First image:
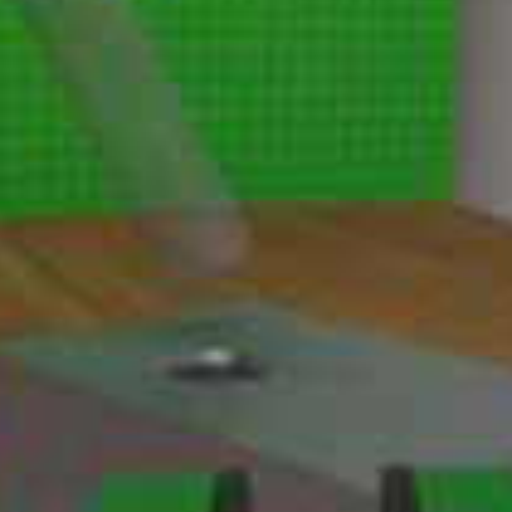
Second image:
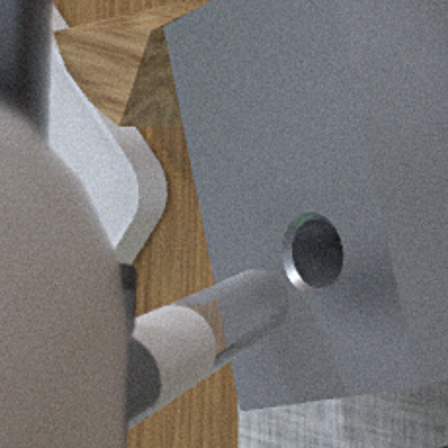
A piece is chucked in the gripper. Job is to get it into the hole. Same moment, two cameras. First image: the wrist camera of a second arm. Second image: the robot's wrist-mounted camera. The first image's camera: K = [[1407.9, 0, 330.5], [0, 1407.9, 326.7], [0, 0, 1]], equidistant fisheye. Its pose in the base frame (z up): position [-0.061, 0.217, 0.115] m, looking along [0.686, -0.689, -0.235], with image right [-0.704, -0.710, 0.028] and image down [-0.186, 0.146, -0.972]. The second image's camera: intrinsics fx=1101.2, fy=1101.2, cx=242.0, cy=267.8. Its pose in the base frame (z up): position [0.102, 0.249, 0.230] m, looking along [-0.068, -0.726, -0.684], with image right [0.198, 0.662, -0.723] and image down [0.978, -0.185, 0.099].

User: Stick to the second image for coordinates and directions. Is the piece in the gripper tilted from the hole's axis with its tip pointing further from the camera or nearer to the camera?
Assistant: Further

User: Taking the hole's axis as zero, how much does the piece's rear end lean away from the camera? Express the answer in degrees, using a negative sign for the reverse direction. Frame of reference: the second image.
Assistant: -30

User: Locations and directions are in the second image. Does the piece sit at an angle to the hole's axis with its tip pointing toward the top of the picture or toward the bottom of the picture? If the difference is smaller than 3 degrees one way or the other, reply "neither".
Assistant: Up

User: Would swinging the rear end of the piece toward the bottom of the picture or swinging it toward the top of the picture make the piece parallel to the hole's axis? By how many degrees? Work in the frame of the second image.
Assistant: 5 degrees up

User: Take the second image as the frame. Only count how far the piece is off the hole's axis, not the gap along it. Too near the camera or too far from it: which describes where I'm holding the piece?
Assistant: Too far from it.
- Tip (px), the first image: (211,264)
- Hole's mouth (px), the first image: (215,365)
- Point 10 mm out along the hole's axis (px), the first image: (216,296)
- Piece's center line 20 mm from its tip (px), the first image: (148,149)
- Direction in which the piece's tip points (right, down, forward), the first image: [0.41, 0.79, 0.45]
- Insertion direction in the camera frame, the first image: [-0.03, 0.97, 0.24]
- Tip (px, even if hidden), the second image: (258,301)
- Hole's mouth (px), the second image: (312,254)
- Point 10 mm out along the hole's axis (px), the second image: (278,258)
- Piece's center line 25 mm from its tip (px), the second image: (221,321)
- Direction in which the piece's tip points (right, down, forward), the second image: [0.28, -0.12, 0.95]
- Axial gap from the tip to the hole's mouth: 12.8 mm
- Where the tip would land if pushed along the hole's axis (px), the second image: (301,294)
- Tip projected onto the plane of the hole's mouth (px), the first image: (210,349)
